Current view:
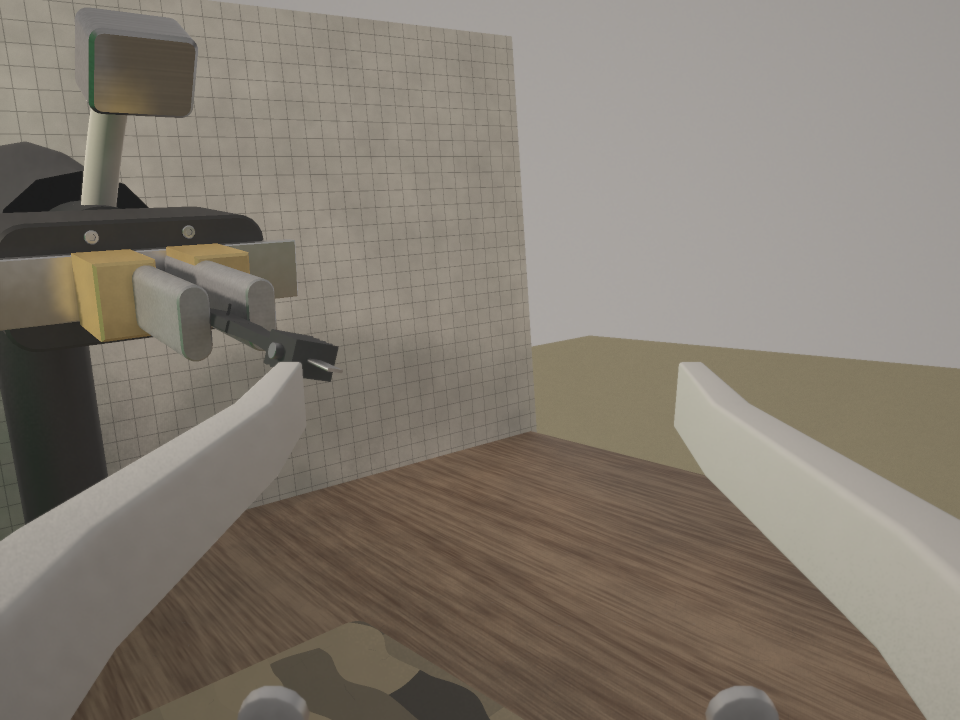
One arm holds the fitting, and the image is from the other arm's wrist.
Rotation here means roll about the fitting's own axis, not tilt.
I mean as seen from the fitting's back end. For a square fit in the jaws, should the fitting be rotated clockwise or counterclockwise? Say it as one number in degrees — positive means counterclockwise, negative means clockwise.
-17.4
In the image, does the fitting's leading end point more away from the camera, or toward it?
toward
